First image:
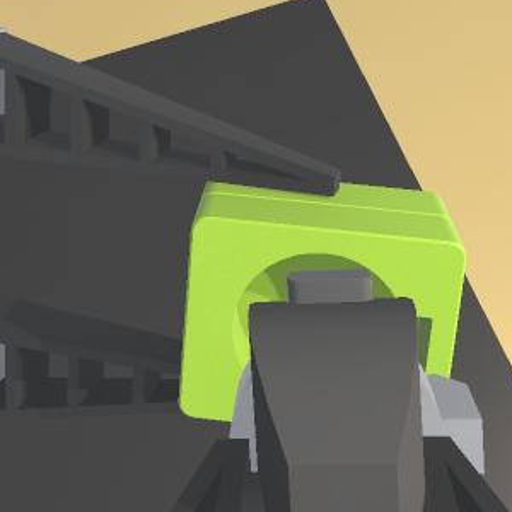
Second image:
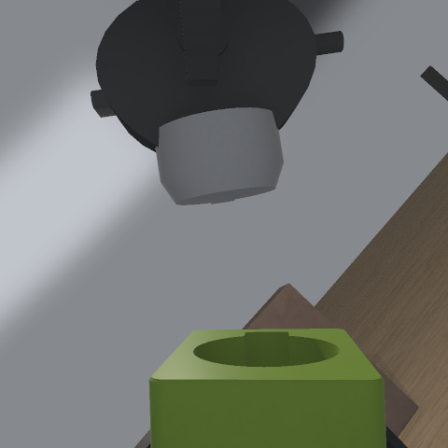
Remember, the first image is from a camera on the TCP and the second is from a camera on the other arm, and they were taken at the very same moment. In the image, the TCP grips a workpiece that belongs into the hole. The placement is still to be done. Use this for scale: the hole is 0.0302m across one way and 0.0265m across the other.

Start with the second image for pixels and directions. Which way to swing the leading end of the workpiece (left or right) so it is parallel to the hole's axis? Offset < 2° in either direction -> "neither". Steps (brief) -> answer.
Leading end at (225, 196)
10 mm back along its center line: (217, 143)
If it were straight, that would be at (223, 143)
The difference has a component of 6.5 px left
At about 5.33 px/mm, that's 6.5 / 5.33 = 1.2 mm
Its rear end leans asin(1.2 / 10) = 7° that way, so its leading end points right
=> left
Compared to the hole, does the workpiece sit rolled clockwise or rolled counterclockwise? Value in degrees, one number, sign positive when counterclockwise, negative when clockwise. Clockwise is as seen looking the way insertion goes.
9
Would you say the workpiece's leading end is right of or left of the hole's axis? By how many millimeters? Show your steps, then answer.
Leading end at (225, 196), hole at (265, 348)
Gap along the axis ≈ 28.3 mm
Pushed straight in, it lands at (230, 348)
Its miss has a component of 35.0 px left
Scale that way ≈ 5.43 px/mm
Offset = 35.0 / 5.43 = 6.4 mm
=> 6.4 mm left
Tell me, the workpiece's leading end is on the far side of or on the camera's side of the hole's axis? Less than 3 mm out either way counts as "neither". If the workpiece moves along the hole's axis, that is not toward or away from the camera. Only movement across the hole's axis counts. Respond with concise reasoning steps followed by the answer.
The second image: leading end at (225, 196), hole at (265, 348)
The first image: leading end at (332, 396), hole at (317, 333)
Let g be the gap along the axis, d the offset away from the second image's camera, and s the offset to the right in the second image
s ≈ -6.4 mm
In the second image it looks 27.8 mm out along the axis: 0.98 g + 0.21 d + 0.01 s = 27.8
In the first image it looks 1.5 mm across the axis (right is positive): 1.0 d - 0.07 s = 1.5
Solving: g = 28.2 mm, d = 1.1 mm
=> neither
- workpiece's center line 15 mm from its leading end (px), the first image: (337, 457)
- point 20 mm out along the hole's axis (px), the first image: (320, 405)
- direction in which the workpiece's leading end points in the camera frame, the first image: [0.09, -0.08, 0.99]
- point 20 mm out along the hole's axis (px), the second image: (261, 239)
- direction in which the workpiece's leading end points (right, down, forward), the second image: [0.15, 0.99, -0.02]
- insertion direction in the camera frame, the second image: [0.03, 1.00, -0.02]
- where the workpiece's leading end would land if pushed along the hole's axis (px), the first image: (326, 295)
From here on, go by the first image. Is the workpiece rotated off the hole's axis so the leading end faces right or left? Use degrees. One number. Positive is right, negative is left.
0
